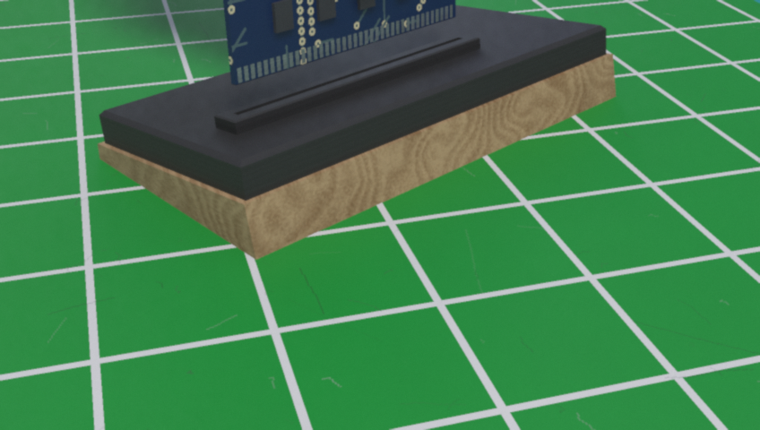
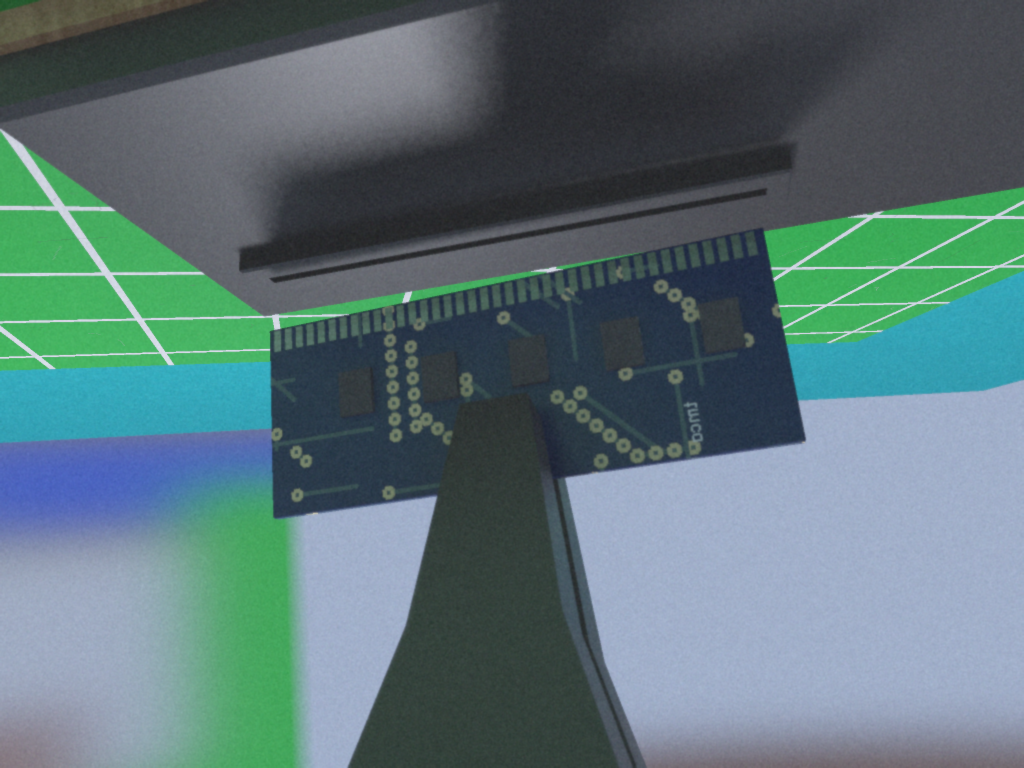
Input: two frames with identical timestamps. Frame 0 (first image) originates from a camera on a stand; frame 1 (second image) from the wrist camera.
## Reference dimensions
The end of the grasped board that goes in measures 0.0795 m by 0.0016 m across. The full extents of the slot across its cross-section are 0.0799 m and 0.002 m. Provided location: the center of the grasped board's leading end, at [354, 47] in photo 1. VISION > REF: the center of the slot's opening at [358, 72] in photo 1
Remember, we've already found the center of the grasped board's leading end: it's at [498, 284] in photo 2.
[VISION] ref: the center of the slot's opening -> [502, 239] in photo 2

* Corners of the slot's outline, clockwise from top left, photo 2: [276, 276], [756, 189], [756, 196], [282, 281]
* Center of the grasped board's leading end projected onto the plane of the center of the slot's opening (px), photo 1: [356, 74]
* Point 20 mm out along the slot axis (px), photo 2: [510, 358]
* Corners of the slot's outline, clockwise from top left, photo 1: [238, 111], [454, 38], [459, 39], [242, 113]
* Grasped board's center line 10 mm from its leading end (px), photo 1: [352, 9]
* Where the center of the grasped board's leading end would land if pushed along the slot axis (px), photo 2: [496, 243]

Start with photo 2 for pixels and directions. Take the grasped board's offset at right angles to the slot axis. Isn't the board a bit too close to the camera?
No

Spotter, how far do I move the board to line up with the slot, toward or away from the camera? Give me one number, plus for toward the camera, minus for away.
+1.1 mm
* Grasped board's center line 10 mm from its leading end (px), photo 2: [504, 345]

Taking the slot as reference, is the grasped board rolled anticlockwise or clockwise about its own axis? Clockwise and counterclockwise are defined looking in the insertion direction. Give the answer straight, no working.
Anticlockwise

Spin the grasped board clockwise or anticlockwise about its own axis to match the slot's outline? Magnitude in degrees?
3° clockwise

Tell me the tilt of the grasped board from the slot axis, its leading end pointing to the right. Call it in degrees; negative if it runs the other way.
-2

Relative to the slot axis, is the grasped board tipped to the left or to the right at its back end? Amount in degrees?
2° right

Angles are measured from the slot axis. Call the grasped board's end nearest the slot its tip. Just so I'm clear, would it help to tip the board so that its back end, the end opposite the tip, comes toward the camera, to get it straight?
Yes
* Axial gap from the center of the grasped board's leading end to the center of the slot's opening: 7.2 mm

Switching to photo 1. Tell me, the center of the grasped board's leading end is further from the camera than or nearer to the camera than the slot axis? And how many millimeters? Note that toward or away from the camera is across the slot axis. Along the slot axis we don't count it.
1.5 mm nearer
